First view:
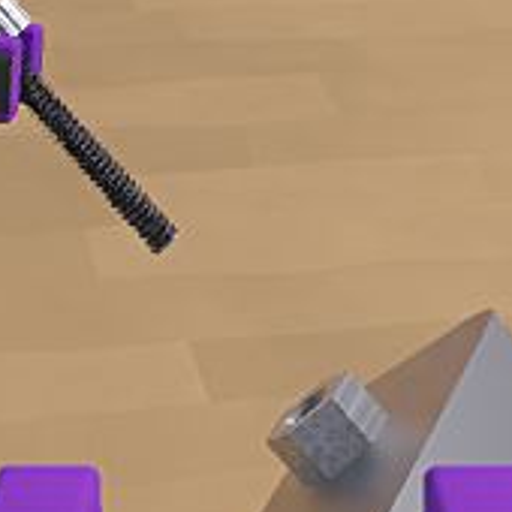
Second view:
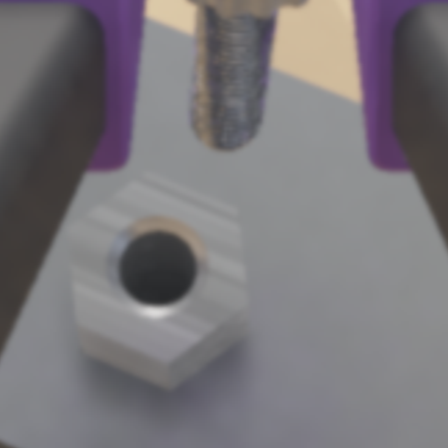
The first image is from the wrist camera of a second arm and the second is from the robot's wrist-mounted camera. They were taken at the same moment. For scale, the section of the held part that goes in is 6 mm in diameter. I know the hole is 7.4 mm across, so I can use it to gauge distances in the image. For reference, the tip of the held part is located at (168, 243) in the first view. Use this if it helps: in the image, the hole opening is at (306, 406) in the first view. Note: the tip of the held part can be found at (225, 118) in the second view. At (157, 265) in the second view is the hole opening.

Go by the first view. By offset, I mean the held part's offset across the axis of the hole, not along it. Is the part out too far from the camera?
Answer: No
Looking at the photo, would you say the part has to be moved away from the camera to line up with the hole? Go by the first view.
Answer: Yes
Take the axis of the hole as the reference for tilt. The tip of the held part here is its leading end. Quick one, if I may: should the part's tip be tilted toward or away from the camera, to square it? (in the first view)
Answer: Toward
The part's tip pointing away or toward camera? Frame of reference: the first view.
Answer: away
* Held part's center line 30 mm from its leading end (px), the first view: (39, 99)
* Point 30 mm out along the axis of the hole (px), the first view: (187, 269)
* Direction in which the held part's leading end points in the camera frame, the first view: [0.65, 0.72, 0.24]
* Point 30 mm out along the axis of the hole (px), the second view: (145, 161)
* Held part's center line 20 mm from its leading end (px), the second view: (235, 26)
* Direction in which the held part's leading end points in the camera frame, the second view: [-0.04, 0.44, 0.90]
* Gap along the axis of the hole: 36 mm
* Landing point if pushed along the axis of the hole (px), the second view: (228, 248)
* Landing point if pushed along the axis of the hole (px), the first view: (313, 410)
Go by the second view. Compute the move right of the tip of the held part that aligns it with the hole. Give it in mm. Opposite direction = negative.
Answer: -7
